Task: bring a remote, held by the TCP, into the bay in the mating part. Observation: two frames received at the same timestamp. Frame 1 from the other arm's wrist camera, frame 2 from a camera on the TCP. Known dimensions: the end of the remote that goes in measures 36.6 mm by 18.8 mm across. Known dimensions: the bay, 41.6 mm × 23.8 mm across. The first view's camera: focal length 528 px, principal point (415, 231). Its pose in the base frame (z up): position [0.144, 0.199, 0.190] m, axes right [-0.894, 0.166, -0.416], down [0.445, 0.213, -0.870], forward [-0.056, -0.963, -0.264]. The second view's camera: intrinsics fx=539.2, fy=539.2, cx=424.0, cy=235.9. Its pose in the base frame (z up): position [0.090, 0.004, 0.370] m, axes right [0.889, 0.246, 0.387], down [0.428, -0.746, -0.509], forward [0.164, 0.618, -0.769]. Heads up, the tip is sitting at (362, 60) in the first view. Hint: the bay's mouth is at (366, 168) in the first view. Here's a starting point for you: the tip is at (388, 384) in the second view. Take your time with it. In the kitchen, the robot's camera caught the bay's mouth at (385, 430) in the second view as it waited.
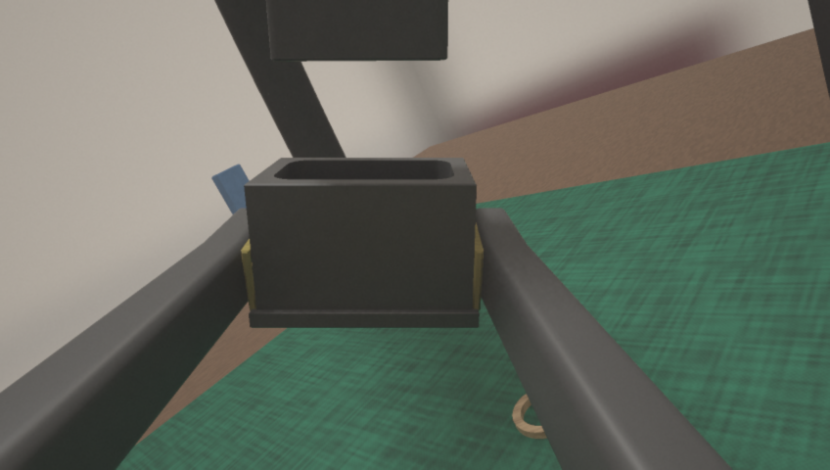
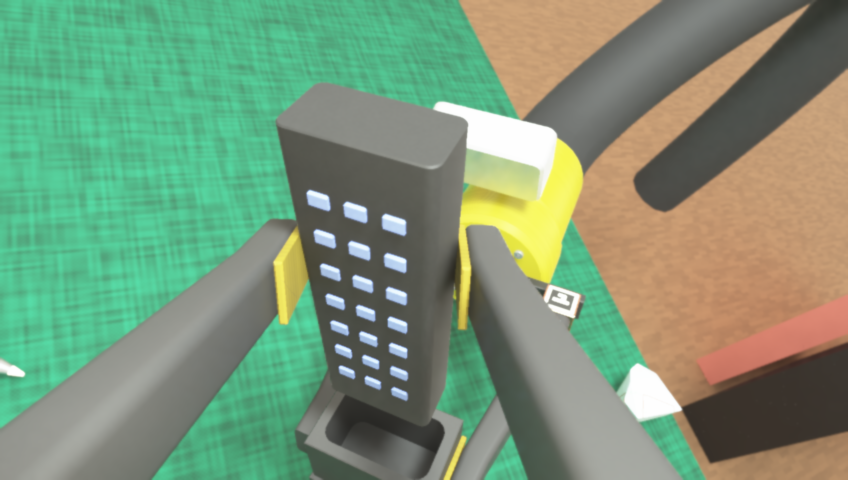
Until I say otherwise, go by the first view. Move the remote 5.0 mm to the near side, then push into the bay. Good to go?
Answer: No. That move goes the wrong way. Move the remote 5.0 mm to the far side. Then push it straight in.

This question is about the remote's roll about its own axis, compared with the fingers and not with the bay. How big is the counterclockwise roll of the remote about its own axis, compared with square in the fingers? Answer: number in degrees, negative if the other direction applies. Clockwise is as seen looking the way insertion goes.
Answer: -22
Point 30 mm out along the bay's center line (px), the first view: (363, 37)
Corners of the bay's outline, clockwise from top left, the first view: (268, 179), (292, 159), (449, 159), (455, 179)
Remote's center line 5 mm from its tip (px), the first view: (361, 36)
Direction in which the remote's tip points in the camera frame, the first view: [0.01, 0.95, 0.30]
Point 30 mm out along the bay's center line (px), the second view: (381, 389)
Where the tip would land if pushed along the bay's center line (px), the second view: (390, 418)
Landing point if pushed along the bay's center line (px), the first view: (365, 173)
